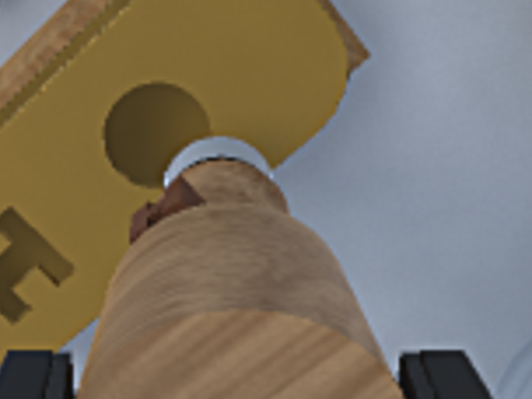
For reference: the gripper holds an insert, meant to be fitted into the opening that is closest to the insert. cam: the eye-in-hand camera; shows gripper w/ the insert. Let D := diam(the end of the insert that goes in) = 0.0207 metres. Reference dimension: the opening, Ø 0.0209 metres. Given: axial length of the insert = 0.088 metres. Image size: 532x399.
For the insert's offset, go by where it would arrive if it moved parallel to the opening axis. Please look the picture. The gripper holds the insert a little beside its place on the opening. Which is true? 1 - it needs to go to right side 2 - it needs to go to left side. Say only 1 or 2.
2

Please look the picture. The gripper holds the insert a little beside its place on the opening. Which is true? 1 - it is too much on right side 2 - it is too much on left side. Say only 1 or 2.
1

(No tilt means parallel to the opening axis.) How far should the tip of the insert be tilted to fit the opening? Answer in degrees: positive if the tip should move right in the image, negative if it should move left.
-4°

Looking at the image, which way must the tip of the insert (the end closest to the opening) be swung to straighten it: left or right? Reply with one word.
left

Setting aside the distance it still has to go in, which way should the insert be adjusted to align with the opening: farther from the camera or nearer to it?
Nearer

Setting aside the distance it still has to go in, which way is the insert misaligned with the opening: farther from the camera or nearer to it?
Farther
